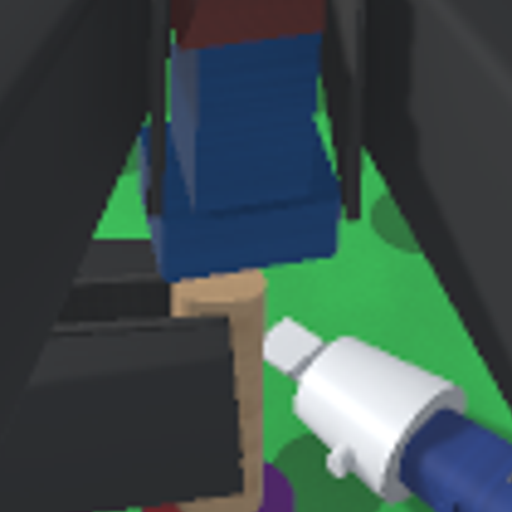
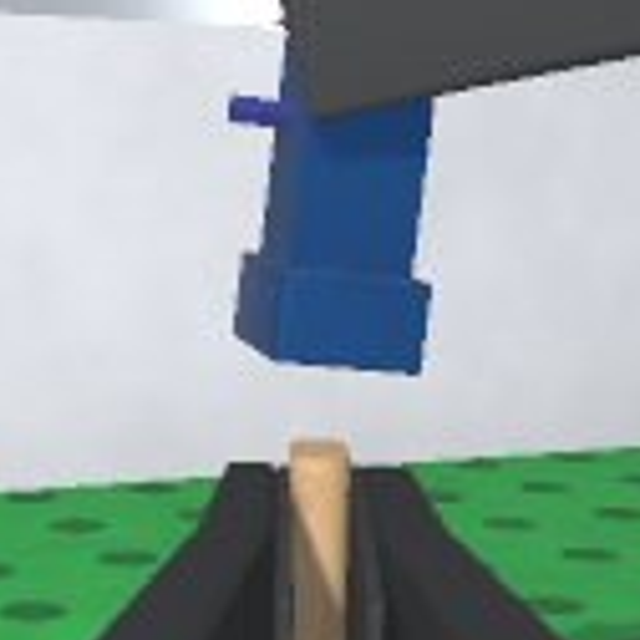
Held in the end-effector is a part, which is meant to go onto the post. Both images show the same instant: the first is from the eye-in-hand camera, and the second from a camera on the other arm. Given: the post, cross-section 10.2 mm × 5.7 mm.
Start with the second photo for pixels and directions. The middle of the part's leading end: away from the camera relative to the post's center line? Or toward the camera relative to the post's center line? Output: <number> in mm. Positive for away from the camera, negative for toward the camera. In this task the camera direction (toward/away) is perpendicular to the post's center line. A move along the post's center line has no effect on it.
+1.8
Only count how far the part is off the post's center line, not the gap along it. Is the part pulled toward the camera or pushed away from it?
pushed
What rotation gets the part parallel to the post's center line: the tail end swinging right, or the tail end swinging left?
left
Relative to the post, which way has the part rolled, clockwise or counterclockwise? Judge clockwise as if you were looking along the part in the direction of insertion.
counterclockwise
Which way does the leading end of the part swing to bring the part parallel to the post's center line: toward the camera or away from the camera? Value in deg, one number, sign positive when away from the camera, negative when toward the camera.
+1.6
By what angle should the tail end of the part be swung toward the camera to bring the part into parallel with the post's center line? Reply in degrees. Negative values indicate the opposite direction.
+1.6
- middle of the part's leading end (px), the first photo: [236, 219]
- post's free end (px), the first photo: [219, 282]
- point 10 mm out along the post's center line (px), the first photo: [219, 210]
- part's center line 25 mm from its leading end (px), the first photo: [243, 42]
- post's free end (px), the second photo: [319, 448]
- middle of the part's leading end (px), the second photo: [323, 354]
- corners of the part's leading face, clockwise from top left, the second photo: [230, 334], [368, 348], [423, 376], [271, 362]
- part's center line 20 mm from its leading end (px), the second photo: [348, 149]
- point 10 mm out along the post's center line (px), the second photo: [322, 346]
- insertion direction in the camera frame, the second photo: [-0.03, 0.99, 0.10]
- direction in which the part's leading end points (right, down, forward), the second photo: [-0.12, 0.99, 0.07]
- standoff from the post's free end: 8.9 mm
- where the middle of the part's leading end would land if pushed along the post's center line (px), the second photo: [320, 445]
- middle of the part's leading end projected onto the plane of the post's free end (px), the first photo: [235, 282]
